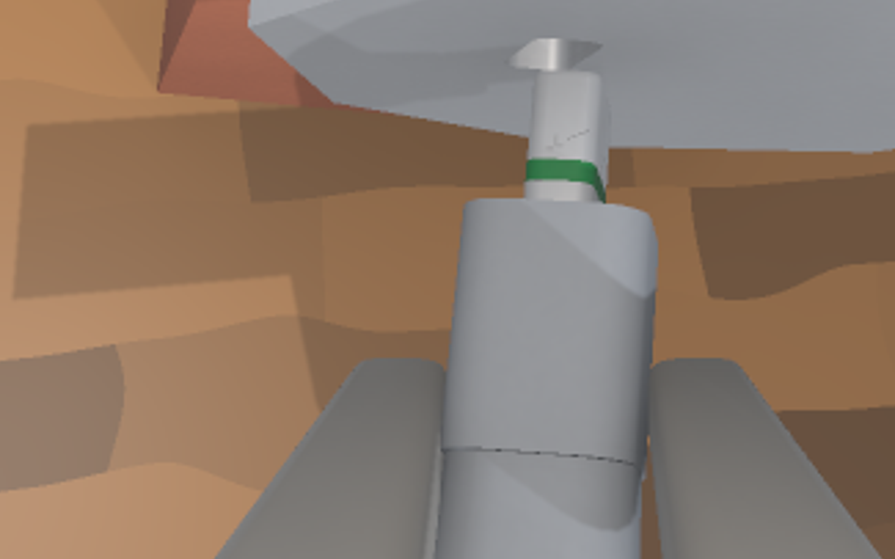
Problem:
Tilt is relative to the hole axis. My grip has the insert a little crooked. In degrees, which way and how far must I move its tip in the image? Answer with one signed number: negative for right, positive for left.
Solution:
2°
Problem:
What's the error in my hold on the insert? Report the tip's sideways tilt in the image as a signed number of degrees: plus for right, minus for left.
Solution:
2°
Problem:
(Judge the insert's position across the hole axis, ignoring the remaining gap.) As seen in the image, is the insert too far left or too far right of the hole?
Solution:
Too far right
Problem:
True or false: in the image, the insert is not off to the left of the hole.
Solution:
True
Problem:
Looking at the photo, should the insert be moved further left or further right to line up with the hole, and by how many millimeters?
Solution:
Further left, 2 mm
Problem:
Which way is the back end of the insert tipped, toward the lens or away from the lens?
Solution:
Toward the lens
